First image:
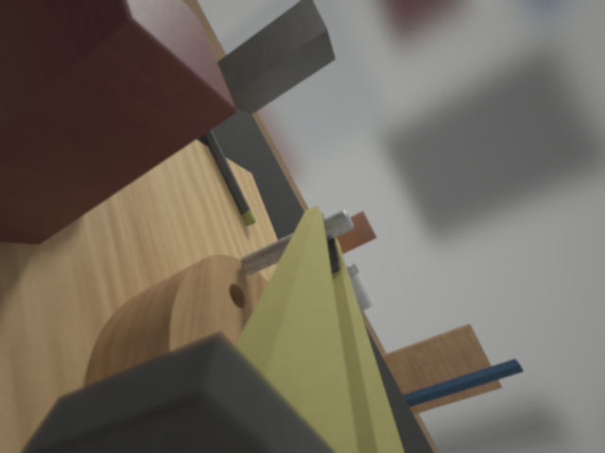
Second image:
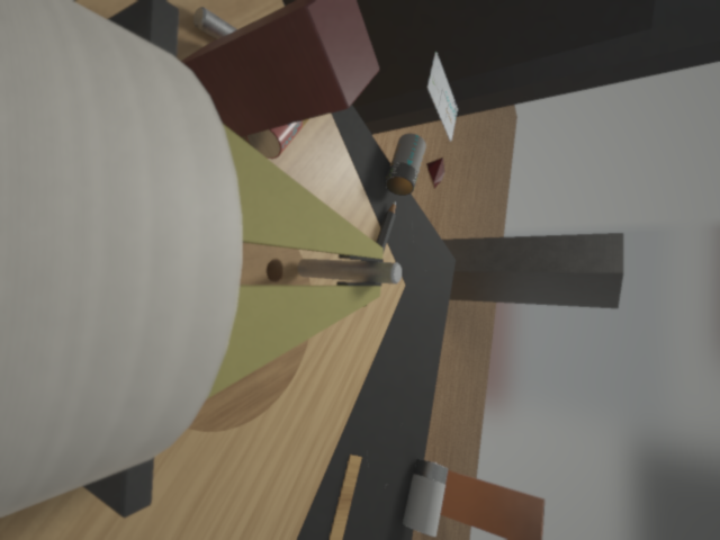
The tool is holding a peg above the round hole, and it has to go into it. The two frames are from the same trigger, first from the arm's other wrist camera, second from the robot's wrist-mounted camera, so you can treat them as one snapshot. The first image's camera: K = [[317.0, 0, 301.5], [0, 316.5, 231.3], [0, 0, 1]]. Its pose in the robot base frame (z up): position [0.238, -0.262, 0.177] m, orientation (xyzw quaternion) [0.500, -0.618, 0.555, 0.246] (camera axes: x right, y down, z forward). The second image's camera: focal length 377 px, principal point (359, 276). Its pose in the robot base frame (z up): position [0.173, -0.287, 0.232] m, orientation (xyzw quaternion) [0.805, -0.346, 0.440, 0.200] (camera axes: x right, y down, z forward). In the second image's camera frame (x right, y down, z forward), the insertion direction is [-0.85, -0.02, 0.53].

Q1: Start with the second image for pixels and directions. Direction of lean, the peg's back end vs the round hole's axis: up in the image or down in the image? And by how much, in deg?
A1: down, 2.4°
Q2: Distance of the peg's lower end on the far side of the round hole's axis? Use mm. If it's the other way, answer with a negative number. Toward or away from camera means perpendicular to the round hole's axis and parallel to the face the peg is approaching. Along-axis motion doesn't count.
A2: 16.1
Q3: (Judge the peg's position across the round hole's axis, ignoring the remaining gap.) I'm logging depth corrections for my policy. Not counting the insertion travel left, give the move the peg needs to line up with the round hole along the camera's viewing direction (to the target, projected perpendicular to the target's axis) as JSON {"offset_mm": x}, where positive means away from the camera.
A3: {"offset_mm": -16.1}
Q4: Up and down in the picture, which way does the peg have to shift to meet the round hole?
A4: Down
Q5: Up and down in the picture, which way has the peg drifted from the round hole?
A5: Up
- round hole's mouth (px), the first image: (238, 295)
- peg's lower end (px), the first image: (245, 266)
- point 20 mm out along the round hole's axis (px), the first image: (278, 275)
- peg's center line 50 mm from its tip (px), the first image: (346, 220)
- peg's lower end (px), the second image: (302, 267)
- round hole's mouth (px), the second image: (275, 270)
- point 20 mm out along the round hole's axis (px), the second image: (309, 271)
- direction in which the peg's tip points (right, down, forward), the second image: [-0.85, -0.06, 0.53]
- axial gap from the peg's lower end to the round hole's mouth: 2.1 mm
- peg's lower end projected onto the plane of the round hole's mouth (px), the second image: (299, 267)
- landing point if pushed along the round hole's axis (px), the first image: (241, 268)
